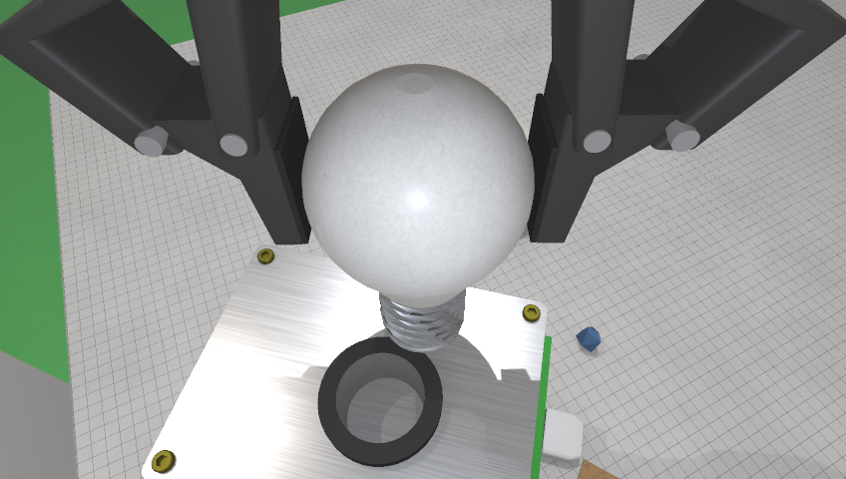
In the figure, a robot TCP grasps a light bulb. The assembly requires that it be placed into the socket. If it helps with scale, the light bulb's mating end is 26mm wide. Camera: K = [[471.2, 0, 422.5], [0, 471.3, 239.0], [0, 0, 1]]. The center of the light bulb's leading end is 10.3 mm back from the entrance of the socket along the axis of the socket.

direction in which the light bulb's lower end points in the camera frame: [0.02, 0.65, 0.76]
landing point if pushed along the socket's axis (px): (422, 330)
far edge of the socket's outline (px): (377, 353)
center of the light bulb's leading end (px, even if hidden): (422, 317)
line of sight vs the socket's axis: 16°

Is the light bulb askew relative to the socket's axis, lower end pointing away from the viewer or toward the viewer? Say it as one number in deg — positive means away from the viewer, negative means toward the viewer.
-7

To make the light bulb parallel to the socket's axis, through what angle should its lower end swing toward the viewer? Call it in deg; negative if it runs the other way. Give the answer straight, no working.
-7

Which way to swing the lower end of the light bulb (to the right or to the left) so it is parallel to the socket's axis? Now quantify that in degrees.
0°

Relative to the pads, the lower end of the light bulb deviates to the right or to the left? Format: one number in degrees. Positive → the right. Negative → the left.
0
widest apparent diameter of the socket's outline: 92 px
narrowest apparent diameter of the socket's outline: 87 px

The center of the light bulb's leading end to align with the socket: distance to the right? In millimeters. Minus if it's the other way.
-15.7

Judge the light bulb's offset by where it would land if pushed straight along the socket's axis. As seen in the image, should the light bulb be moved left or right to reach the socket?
Left
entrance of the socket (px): (380, 395)

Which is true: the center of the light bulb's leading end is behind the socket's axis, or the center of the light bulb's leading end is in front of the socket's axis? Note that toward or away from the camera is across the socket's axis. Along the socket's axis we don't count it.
behind

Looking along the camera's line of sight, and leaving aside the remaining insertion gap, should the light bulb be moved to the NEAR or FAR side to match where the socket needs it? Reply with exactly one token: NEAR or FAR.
NEAR
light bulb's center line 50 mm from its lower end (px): (419, 206)
